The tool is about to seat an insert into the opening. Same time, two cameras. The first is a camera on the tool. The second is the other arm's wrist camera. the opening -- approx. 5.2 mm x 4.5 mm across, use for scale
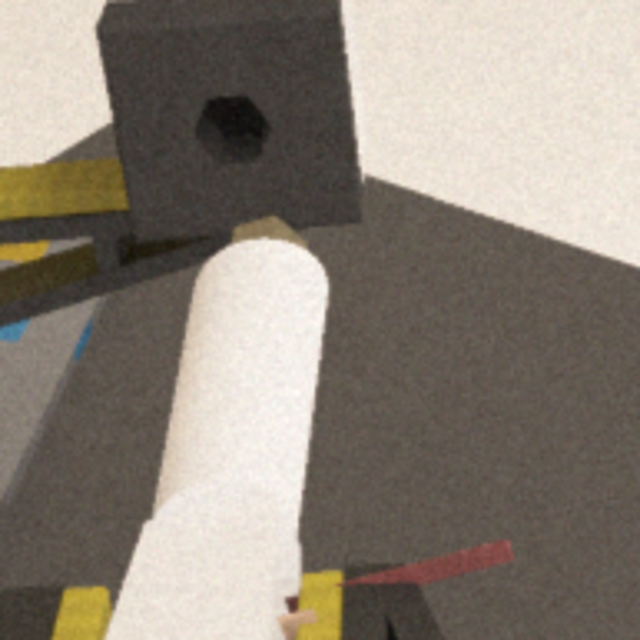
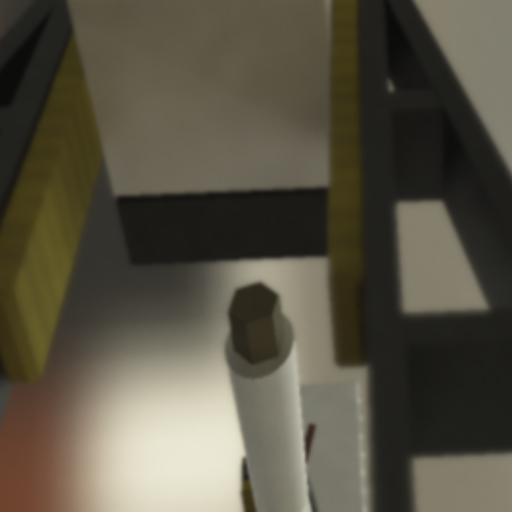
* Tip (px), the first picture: [267, 252]
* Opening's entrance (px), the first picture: [232, 130]
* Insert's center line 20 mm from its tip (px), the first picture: [241, 418]
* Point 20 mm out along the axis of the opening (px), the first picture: [207, 251]
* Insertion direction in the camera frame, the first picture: [-0.06, -0.51, 0.86]
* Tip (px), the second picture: [253, 301]
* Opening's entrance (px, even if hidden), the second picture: [246, 182]
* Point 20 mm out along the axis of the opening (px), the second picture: [269, 347]
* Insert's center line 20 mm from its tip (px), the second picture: [272, 435]
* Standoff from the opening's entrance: 18 mm
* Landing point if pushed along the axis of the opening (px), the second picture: [232, 154]
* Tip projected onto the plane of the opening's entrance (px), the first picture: [281, 145]

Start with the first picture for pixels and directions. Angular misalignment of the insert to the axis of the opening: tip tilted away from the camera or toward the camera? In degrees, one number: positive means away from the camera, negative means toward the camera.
0

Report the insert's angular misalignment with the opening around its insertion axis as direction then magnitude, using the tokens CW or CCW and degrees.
CCW 12

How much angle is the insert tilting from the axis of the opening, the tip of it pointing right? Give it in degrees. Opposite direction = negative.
0

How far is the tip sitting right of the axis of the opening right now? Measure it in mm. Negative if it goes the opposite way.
3

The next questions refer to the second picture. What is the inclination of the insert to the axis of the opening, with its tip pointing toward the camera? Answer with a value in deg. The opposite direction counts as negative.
0
